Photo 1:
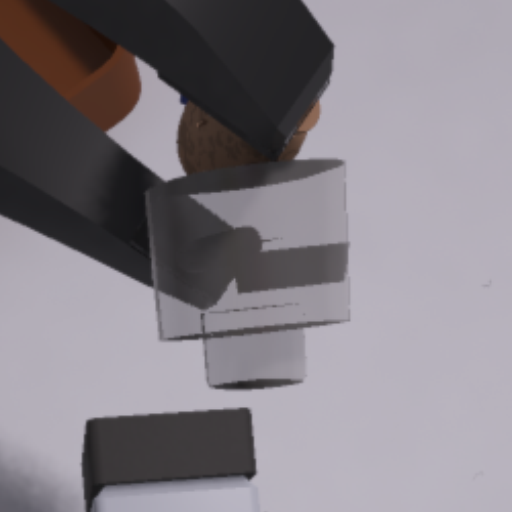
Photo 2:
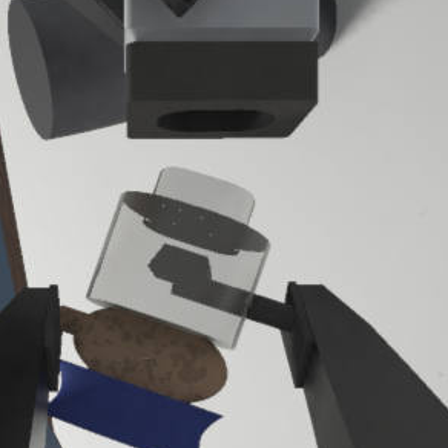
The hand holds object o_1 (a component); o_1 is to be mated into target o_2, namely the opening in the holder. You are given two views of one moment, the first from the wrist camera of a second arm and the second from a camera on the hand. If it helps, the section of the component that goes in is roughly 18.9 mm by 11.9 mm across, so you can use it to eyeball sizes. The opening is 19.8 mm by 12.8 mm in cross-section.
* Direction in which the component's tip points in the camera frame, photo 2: [0.33, -0.94, -0.02]
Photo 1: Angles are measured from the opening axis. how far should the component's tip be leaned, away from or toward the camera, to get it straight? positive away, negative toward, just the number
-20°
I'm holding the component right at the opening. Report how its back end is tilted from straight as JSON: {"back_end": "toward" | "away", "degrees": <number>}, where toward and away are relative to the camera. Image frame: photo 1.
{"back_end": "toward", "degrees": 20}
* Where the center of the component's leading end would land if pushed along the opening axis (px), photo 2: (208, 144)
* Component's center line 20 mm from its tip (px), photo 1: (246, 237)
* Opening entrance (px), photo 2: (215, 121)
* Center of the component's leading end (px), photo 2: (208, 184)
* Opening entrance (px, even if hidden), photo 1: (158, 439)
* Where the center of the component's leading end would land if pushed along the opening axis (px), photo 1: (260, 433)
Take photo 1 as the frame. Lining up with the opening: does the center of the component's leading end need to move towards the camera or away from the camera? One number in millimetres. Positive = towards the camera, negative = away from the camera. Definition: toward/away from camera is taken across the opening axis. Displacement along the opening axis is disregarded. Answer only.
3
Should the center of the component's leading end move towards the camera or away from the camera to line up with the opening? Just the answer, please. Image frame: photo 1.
Towards
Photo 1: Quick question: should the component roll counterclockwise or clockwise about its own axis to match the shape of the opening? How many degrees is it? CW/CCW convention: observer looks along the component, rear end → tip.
11 deg clockwise
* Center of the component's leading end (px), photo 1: (255, 384)
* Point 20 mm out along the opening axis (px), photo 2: (216, 244)
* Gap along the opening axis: 7 mm
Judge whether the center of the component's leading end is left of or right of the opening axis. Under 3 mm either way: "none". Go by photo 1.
Right
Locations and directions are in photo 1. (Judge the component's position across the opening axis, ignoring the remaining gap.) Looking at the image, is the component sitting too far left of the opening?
No
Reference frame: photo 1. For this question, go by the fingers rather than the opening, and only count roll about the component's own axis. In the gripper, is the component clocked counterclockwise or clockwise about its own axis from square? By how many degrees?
10 deg counterclockwise
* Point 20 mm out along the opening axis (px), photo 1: (146, 303)
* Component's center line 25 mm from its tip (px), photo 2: (164, 311)
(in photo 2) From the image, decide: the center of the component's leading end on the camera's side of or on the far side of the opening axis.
Far side
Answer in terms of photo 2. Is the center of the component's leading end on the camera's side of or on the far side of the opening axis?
Far side
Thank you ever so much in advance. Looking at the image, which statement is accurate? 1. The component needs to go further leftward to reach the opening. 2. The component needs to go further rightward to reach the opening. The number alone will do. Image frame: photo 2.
2
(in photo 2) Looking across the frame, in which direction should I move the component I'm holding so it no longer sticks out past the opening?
To the right.
